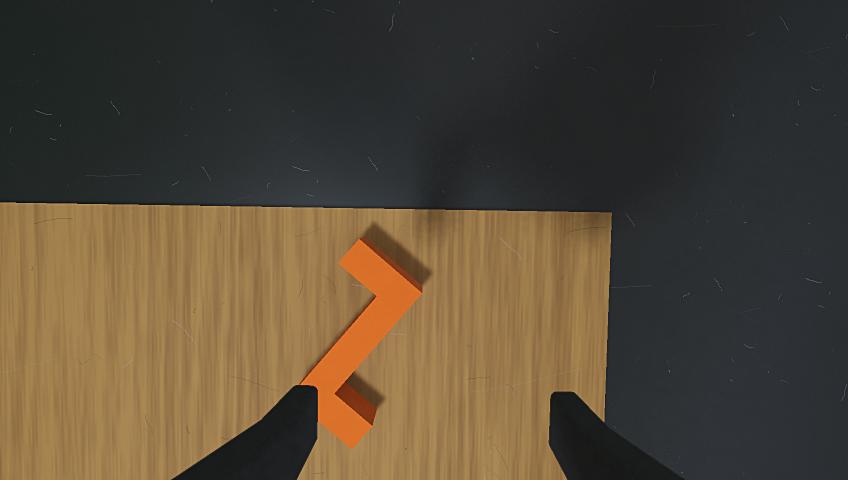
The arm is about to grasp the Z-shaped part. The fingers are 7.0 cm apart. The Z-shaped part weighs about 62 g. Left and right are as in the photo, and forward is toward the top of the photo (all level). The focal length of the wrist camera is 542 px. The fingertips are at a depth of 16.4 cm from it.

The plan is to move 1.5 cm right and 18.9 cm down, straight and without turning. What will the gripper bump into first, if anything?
The Z-shaped part

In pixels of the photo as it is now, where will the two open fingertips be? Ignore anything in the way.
(400, 303) and (508, 306)

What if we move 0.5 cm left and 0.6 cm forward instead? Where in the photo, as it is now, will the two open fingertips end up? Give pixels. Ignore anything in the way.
(299, 395) and (531, 400)

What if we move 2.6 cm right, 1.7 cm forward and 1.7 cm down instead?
(405, 344) and (617, 349)

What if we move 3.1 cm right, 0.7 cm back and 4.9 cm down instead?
(421, 386) and (600, 390)
